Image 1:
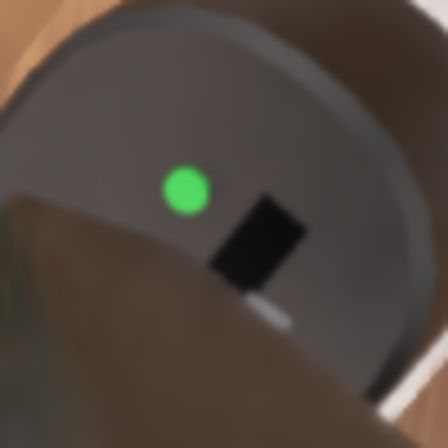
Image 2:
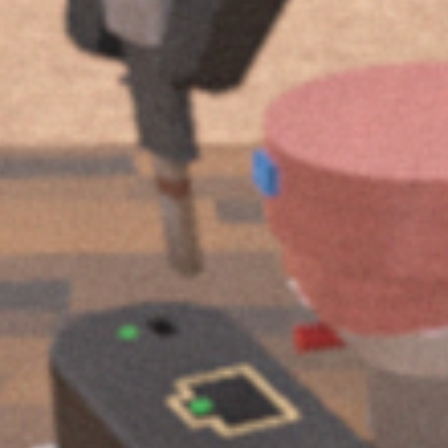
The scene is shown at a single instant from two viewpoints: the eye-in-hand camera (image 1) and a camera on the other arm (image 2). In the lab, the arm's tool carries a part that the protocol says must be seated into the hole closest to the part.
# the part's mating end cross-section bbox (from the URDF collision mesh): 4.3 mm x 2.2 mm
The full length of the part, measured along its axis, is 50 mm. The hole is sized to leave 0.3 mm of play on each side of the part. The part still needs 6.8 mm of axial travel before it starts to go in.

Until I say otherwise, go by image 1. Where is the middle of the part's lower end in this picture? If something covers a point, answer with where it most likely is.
x=252, y=343

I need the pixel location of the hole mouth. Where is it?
x=257, y=247

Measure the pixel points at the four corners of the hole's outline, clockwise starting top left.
x=264, y=191, x=310, y=230, x=250, y=303, x=205, y=264

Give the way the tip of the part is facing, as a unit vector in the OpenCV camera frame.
[0.52, -0.09, 0.85]

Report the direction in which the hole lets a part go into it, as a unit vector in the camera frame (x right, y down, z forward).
[0.46, -0.16, 0.87]

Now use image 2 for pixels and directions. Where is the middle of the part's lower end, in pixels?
x=186, y=270

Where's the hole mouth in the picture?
x=162, y=327

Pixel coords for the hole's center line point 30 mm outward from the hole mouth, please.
x=149, y=78

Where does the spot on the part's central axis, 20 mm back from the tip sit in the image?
x=162, y=106

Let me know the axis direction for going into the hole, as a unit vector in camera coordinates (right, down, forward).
[0.02, 0.91, 0.41]

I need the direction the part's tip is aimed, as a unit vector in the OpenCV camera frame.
[0.11, 0.89, 0.43]

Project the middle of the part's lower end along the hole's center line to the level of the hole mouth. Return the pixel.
x=189, y=324

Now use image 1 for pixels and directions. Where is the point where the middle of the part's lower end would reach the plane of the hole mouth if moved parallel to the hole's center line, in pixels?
x=297, y=300

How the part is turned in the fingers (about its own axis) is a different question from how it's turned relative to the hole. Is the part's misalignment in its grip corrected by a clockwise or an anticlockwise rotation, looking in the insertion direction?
Anticlockwise

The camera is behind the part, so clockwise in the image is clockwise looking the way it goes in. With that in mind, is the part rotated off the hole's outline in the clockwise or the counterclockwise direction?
It's rotated off in the counterclockwise direction.

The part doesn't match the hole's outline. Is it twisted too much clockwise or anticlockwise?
anticlockwise

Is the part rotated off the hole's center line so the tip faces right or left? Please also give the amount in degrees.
Unclear from this view: somewhere between 12 degrees left and 16 degrees right. I'd look again from closer, or from another side.

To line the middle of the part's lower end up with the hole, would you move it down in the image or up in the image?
Up

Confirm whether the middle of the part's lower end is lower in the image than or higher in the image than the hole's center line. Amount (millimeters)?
2.3 mm lower

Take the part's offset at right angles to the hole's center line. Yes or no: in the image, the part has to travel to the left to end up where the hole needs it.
Yes

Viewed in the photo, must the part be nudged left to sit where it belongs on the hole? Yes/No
Yes

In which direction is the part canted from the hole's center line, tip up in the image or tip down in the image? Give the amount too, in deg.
Unclear from this view: probably between 10 degrees up and 18 degrees down. I'd look again from closer, or from another side.

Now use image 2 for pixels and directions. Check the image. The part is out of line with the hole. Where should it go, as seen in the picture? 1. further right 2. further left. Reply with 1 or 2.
2

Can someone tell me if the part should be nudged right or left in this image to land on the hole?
It should be nudged left.
